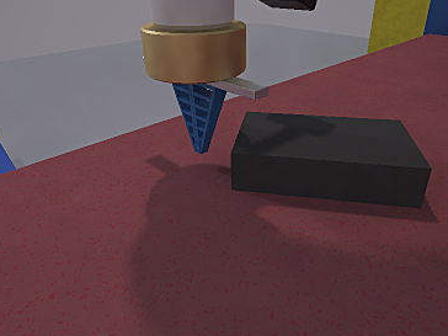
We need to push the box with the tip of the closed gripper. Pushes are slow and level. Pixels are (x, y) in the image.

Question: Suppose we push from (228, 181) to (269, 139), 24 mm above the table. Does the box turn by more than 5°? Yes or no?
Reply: Yes
